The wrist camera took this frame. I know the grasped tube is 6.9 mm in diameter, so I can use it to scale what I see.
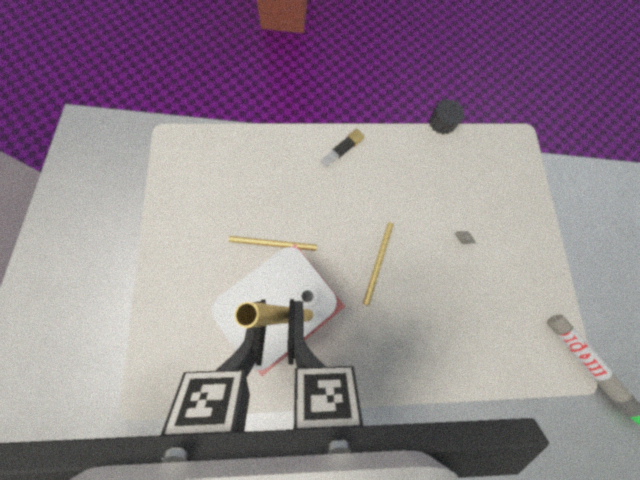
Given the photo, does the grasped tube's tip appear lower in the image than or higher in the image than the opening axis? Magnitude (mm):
12 mm lower
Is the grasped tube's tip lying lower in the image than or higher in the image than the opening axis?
lower
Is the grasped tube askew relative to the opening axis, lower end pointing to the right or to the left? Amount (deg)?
12 degrees right
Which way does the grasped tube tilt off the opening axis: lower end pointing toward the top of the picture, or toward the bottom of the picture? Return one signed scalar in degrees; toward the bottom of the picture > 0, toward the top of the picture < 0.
+1
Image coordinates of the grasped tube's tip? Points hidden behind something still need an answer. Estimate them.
(307, 315)
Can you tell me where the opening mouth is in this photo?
(307, 296)
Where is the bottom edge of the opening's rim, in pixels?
(307, 302)
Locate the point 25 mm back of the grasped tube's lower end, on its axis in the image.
(297, 315)
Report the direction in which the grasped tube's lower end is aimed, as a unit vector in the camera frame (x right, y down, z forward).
[0.15, 0.25, 0.96]
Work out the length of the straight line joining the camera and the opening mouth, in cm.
18.8 cm
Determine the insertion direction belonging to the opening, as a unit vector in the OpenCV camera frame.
[-0.05, 0.24, 0.97]
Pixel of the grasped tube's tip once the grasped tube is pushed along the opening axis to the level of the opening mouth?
(307, 314)
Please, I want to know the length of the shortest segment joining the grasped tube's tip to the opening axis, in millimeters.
12
